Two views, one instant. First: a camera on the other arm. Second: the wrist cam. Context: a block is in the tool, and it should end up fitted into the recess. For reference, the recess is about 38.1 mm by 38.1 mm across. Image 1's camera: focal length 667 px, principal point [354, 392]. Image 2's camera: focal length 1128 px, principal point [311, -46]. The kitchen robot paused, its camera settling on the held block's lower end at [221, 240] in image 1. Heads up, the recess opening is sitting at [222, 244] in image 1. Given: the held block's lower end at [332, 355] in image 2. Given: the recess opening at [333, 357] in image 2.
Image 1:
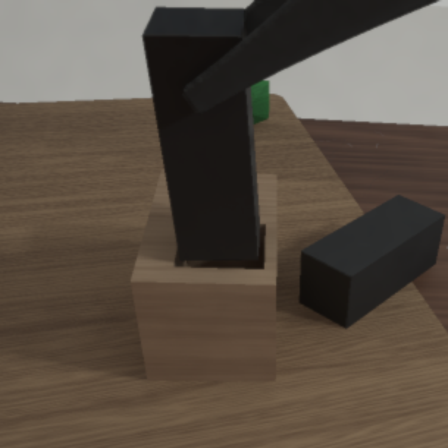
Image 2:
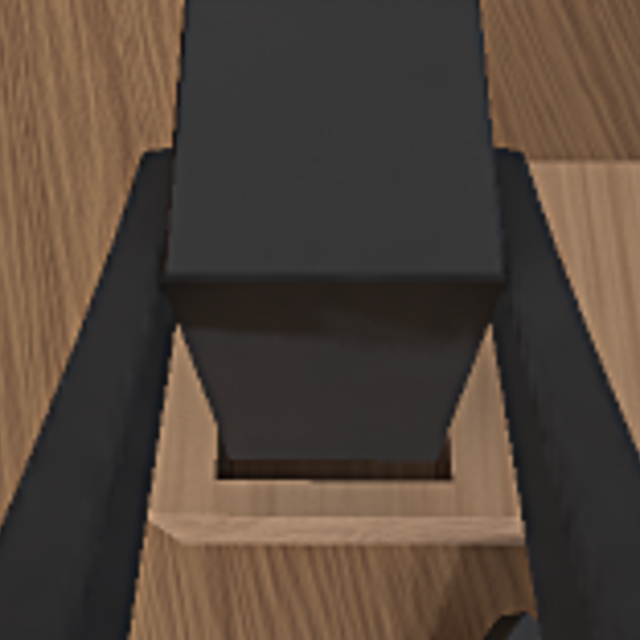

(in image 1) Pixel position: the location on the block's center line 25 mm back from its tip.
[215, 188]
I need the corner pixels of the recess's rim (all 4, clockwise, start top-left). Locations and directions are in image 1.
[182, 221], [265, 224], [264, 269], [173, 267]
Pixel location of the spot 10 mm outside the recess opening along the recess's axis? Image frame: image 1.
[220, 224]
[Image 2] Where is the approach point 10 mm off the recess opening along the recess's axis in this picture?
[333, 344]
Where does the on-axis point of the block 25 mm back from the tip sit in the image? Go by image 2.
[332, 309]
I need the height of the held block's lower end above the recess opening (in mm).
2
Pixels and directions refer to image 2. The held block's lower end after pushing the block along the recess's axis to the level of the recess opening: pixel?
[332, 357]
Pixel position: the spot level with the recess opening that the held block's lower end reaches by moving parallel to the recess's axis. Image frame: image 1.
[221, 244]
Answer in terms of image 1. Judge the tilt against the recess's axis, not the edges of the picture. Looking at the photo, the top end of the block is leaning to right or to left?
left
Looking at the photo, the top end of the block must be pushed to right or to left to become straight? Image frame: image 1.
right
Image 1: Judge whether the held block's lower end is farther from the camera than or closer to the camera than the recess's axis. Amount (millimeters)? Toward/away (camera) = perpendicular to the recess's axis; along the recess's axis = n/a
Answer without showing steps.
0 mm
